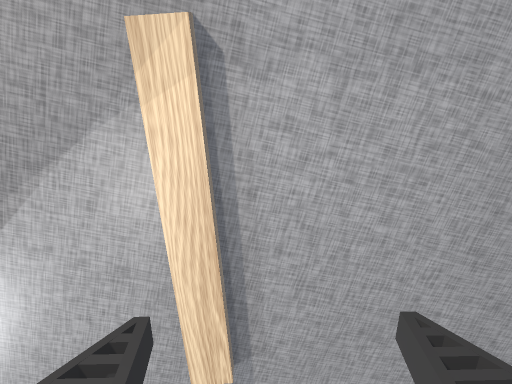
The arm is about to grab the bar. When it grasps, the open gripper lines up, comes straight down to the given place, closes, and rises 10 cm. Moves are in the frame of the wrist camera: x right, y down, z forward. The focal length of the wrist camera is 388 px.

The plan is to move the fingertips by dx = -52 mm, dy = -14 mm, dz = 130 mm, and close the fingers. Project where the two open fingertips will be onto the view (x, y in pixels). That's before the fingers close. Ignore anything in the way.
(125, 238) and (247, 236)

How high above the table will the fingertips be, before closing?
13 mm

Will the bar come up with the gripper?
Yes

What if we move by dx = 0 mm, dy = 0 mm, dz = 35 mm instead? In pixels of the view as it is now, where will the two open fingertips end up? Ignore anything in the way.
(174, 299) and (366, 296)

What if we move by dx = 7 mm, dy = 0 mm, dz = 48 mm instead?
(196, 292) and (374, 288)

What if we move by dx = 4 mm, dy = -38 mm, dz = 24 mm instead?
(179, 208) and (386, 205)

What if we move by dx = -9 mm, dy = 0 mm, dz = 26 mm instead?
(146, 306) and (351, 302)

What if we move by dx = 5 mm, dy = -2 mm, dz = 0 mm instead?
(166, 323) and (412, 318)

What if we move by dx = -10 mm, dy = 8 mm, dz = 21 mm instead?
(140, 332) and (352, 327)

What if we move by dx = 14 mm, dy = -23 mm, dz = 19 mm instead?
(202, 251) and (416, 247)
